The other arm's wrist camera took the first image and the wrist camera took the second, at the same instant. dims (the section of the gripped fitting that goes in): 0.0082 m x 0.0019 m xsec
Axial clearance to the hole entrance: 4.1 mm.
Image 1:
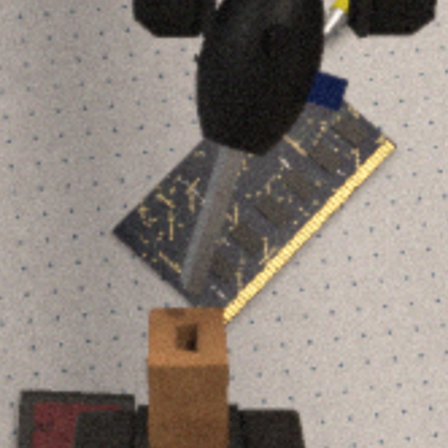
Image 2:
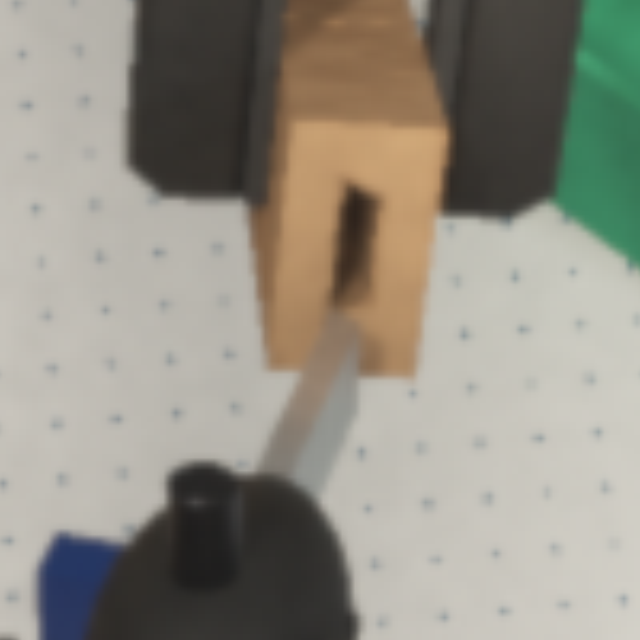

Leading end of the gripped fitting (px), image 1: (189, 286)
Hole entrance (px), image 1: (187, 335)
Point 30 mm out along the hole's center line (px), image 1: (185, 88)
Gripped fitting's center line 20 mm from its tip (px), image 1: (238, 128)
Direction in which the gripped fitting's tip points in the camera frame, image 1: [-0.29, 0.91, 0.29]
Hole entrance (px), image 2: (355, 252)
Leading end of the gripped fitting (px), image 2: (345, 363)
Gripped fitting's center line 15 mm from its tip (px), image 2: (281, 505)
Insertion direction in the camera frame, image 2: [-0.05, -0.52, 0.85]
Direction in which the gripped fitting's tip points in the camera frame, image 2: [0.27, -0.63, 0.73]
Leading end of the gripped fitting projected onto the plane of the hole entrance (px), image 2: (340, 336)
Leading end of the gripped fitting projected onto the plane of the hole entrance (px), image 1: (189, 316)

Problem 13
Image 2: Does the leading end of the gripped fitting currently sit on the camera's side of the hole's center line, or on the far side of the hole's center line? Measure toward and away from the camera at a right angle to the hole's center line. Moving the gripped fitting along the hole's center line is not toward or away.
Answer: Far side

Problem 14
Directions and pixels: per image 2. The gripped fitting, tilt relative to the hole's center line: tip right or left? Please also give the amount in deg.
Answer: 20 degrees right

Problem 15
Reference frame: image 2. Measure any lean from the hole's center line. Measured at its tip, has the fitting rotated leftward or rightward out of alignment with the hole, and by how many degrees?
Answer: Rightward, 20°

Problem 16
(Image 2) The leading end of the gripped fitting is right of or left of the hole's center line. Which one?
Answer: Left

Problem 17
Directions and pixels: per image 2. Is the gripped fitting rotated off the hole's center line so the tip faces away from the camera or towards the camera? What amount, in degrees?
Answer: 6 degrees towards

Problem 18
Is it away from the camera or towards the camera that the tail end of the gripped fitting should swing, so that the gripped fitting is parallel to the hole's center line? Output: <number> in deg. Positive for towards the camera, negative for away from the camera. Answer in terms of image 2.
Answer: 6

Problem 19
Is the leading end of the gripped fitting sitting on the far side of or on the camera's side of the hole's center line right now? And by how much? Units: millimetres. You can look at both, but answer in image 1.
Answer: 5.6 mm to the far side

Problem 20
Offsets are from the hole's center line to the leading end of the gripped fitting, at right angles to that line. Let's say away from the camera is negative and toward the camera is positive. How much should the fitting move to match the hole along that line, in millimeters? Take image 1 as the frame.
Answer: +5.6 mm
